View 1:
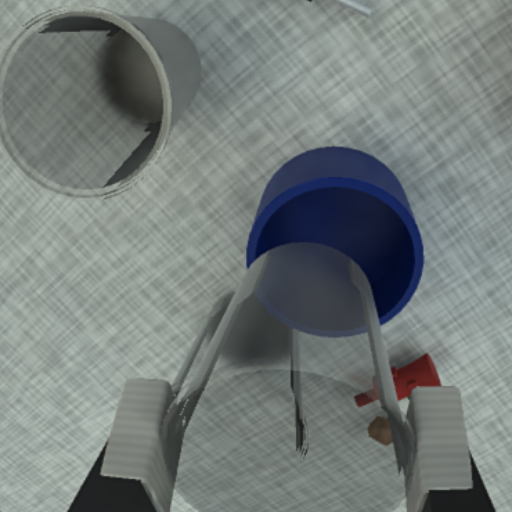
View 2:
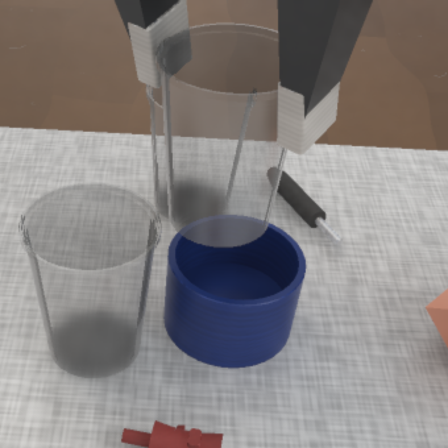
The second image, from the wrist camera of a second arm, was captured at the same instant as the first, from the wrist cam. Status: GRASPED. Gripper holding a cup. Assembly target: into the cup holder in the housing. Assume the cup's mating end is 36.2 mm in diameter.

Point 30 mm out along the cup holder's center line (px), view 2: (247, 191)
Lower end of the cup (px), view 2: (218, 215)
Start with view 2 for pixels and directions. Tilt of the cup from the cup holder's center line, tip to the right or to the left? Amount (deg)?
Right, 1°
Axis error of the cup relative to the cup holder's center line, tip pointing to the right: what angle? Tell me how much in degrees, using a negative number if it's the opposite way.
1
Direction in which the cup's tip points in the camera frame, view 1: [0.06, -0.47, 0.88]
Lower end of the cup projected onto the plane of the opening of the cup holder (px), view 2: (214, 251)
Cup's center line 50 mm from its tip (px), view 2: (231, 85)
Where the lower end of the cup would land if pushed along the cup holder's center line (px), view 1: (307, 274)
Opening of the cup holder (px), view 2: (236, 256)
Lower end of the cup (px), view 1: (305, 303)
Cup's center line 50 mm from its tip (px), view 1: (290, 433)
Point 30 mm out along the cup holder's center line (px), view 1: (335, 317)
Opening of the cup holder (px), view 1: (335, 263)
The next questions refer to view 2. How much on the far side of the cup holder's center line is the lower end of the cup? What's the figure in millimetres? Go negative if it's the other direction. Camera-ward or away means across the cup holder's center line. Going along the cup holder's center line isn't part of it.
1.1
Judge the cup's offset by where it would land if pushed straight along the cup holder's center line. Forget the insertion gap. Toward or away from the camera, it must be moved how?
Toward the camera
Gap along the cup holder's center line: 17.3 mm
